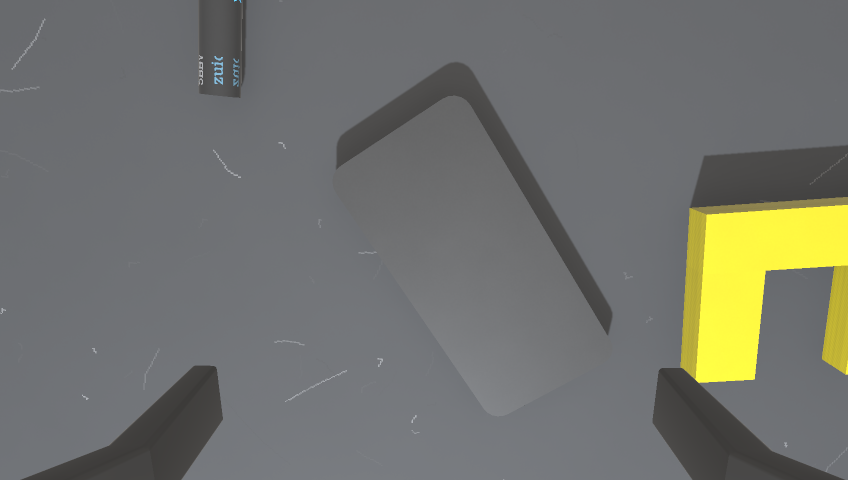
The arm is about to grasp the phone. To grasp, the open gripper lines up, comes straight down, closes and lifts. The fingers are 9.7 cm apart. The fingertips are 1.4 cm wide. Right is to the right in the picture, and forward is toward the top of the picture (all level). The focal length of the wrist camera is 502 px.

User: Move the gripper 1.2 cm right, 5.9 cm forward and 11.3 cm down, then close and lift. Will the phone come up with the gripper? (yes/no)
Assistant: no

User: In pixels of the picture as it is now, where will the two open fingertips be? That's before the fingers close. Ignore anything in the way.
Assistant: (347, 116) and (583, 114)

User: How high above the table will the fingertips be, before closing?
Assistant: 0.4 cm
